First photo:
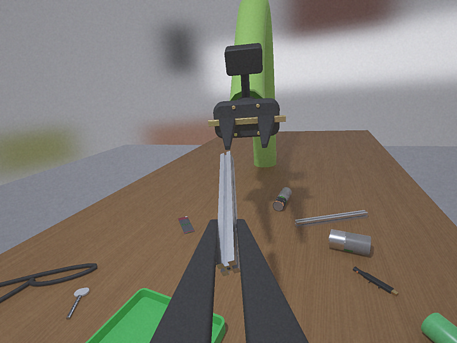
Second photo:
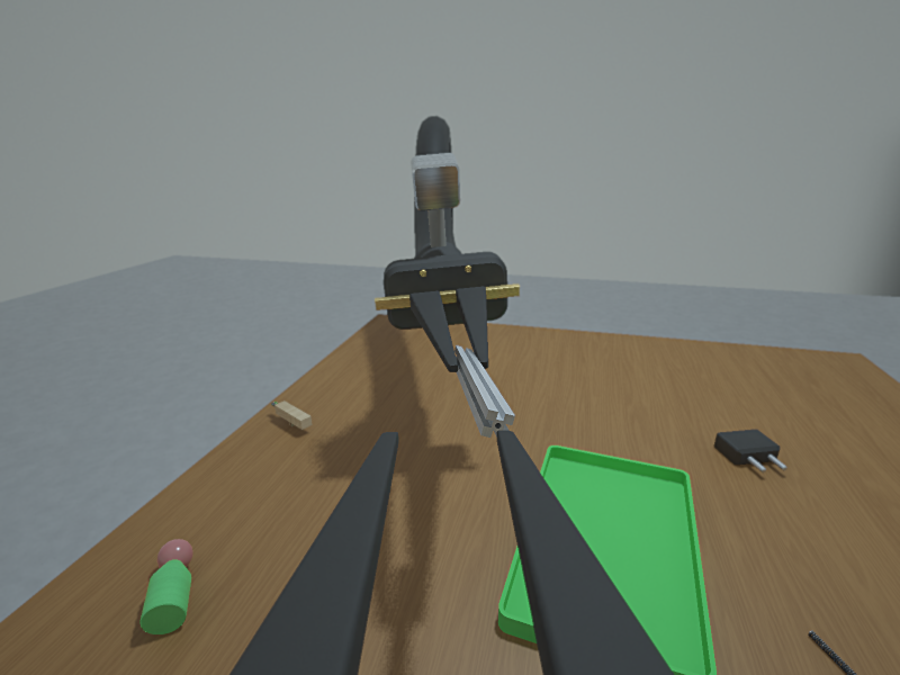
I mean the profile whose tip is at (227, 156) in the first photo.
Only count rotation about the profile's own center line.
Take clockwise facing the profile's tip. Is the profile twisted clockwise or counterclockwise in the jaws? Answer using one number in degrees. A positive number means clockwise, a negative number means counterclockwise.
21
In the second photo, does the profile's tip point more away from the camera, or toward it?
toward
